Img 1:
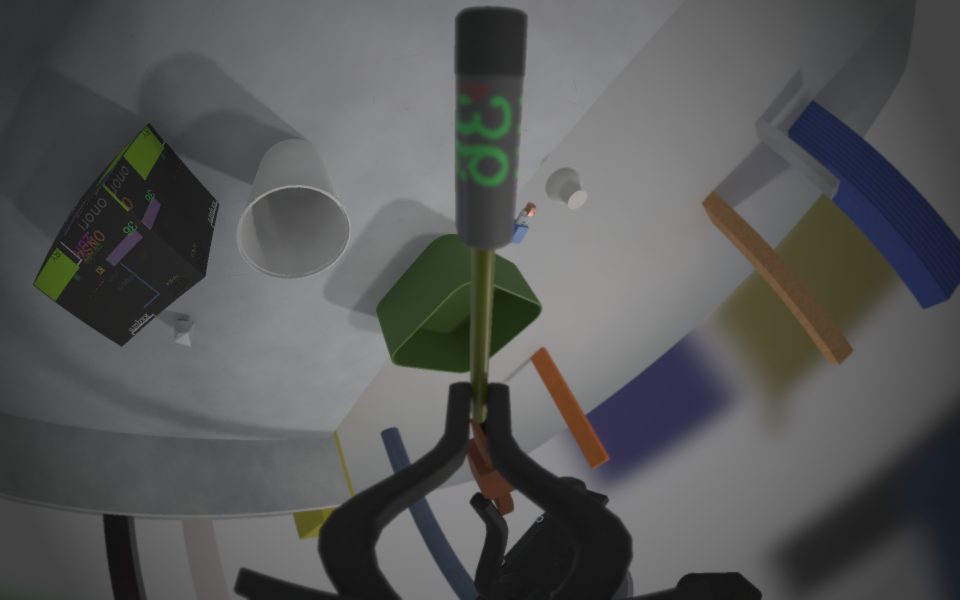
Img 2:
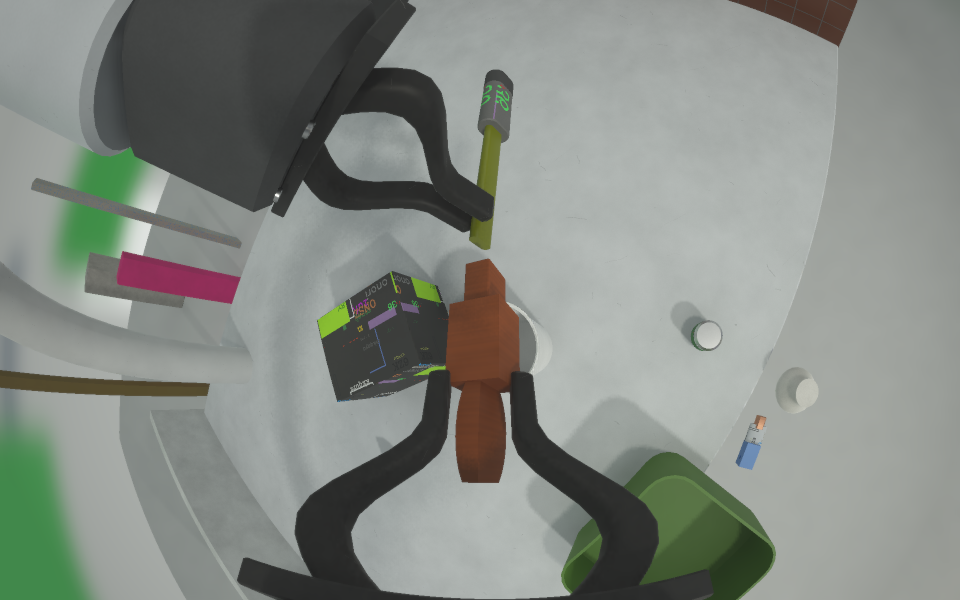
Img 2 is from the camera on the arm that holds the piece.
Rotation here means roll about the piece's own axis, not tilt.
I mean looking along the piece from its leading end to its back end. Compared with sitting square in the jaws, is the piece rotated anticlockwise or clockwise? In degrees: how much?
25 degrees clockwise
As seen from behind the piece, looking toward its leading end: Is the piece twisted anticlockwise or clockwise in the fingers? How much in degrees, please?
25 degrees anticlockwise
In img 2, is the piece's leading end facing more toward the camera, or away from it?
away
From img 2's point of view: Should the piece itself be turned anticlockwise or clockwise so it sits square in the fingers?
clockwise
